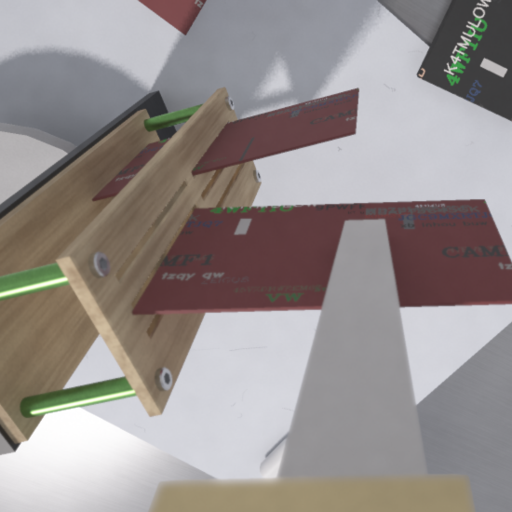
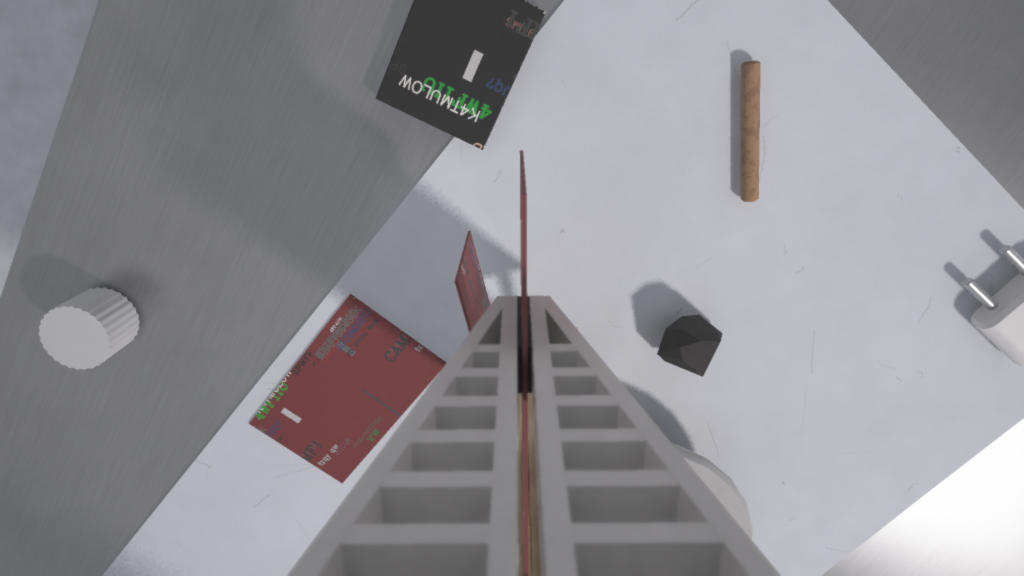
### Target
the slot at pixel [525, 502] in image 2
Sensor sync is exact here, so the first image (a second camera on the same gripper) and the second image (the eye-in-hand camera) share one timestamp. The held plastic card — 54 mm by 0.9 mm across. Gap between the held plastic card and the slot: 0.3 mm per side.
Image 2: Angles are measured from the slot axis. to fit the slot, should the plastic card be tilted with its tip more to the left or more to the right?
right
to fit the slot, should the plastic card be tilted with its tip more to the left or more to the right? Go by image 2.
right
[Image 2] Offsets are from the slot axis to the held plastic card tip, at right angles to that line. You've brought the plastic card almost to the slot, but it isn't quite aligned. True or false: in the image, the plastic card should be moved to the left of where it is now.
False
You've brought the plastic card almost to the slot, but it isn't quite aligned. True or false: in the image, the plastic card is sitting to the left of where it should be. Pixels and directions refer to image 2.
True
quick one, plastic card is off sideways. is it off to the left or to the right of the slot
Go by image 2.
to the left
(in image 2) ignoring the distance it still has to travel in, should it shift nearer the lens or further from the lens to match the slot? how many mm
further from the lens, 3 mm
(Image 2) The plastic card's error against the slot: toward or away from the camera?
Toward
